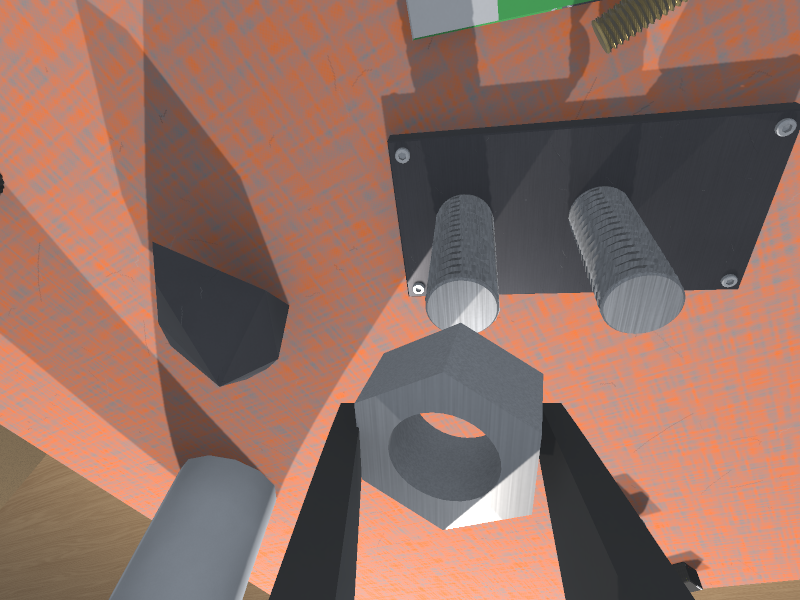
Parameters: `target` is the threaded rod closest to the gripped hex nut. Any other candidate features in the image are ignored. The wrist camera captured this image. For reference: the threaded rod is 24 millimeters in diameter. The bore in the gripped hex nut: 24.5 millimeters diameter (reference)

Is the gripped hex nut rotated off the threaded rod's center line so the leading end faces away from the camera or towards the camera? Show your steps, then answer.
Leading end at (459,399)
20 mm back along its center line: (443,457)
If it were straight, that would be at (457,471)
The difference has a component of 10.3 px towards the camera
At about 2.7 px/mm, that's 10.3 / 2.7 = 3.8 mm
Its back end leans asin(3.8 / 20) = 11° that way, so its leading end points away from the camera
So: Away

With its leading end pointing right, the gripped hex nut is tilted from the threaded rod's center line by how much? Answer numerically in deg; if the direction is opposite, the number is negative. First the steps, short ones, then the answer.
Leading end at (459,399)
20 mm back along its center line: (443,457)
If it were straight, that would be at (457,471)
The difference has a component of 14.3 px left
At about 4.69 px/mm, that's 14.3 / 4.69 = 3.0 mm
Its back end leans asin(3.0 / 20) = 9° that way, so its leading end points right
So: 9

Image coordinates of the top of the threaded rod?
(461,309)

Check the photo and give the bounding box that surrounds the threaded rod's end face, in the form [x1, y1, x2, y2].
[427, 280, 496, 334]

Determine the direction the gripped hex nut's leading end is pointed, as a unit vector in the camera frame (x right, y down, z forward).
[0.28, -0.43, 0.86]

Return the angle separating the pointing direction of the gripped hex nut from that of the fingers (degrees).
19°

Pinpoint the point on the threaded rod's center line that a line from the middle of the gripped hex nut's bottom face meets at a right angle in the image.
(459,399)

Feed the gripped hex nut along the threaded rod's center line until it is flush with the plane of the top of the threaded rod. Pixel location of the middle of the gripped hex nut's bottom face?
(462,308)
